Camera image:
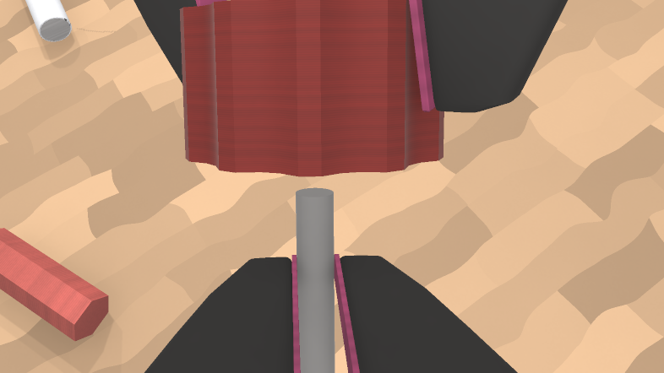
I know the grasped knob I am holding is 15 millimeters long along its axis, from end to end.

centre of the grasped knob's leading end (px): (314, 150)
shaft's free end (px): (314, 192)
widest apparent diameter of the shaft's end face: 38 px
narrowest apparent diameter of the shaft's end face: 9 px
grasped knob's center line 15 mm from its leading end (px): (312, 14)
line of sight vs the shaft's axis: 76 deg
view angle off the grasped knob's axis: 81 deg
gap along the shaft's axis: 1.07 cm
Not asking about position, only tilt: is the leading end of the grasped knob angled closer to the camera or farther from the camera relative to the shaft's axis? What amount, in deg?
0 deg
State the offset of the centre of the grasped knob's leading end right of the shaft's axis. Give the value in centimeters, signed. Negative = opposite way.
0.00
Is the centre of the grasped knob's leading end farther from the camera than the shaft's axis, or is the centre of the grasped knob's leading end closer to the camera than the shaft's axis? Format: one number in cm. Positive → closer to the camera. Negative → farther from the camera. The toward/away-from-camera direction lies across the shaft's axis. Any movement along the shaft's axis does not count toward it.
2.38
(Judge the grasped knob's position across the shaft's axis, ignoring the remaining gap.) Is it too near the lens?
Yes
